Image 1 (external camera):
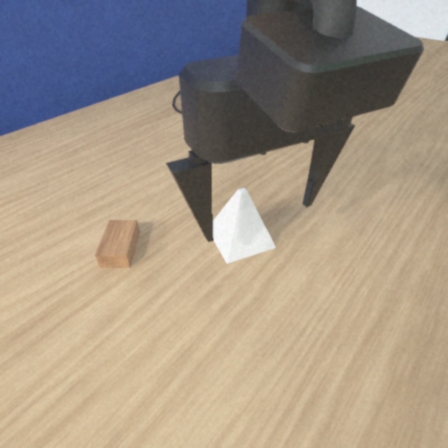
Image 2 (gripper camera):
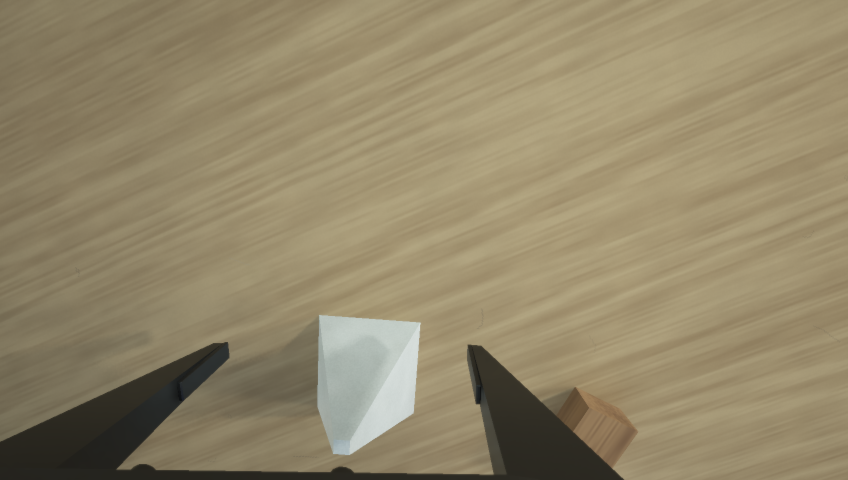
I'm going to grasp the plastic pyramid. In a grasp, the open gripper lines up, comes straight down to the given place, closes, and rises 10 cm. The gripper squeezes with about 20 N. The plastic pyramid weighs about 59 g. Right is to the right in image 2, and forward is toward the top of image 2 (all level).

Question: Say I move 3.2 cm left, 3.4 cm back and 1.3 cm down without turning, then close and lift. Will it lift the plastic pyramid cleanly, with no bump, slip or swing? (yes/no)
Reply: yes

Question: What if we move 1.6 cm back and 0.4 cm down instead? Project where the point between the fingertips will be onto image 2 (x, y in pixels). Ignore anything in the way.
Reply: (351, 383)

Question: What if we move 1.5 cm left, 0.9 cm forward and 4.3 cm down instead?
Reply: (334, 292)
